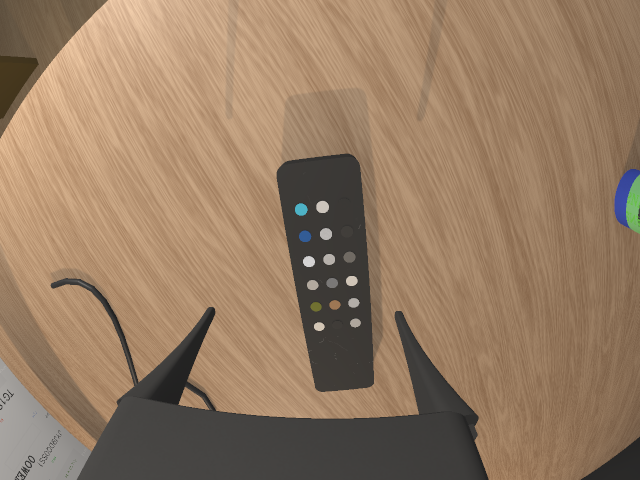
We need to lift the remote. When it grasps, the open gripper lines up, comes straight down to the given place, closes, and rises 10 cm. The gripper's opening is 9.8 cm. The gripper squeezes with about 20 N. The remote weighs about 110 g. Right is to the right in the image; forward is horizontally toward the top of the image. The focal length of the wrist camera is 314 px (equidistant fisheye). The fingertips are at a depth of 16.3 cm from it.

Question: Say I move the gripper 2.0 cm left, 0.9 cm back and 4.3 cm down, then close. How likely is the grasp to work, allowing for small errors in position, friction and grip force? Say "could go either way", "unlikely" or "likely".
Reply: unlikely
